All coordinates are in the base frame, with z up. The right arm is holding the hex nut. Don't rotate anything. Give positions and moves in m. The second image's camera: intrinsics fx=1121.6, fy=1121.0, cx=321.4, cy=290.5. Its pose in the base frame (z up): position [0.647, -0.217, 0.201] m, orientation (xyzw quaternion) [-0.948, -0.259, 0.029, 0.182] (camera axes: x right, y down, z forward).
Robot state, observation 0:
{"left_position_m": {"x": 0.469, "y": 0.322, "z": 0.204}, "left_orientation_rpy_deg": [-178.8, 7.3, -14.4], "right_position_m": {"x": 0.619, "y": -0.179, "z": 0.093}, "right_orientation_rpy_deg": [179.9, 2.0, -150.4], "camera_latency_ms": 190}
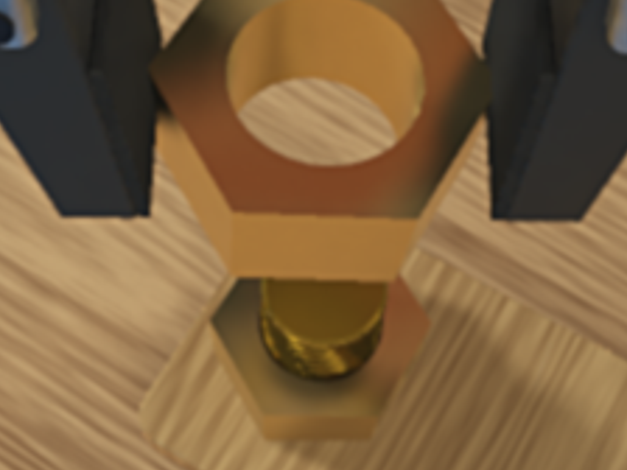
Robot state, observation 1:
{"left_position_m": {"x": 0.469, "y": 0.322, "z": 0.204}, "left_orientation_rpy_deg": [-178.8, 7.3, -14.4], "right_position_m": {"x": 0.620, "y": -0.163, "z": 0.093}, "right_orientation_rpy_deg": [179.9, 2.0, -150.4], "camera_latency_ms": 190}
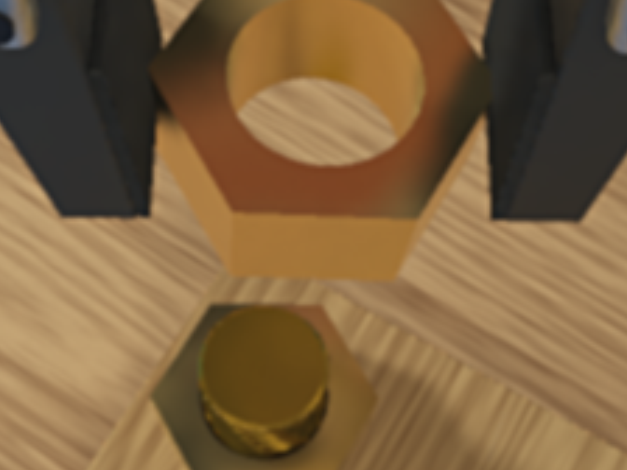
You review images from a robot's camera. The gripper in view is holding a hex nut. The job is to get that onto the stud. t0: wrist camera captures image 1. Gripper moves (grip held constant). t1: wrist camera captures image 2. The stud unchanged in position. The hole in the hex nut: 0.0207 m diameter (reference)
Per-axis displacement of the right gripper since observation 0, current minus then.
{"x": 0.001, "y": 0.016, "z": 0.000}
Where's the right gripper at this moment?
{"x": 0.620, "y": -0.163, "z": 0.093}
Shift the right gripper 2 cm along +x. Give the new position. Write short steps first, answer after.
Now at {"x": 0.620, "y": -0.163, "z": 0.093}
Move by {"x": 0.020, "y": 0.000, "z": 0.000}
x: 0.620 + 0.020 = 0.640
y: -0.163 + 0.000 = -0.163
z: 0.093 + 0.000 = 0.093
=> {"x": 0.640, "y": -0.163, "z": 0.093}
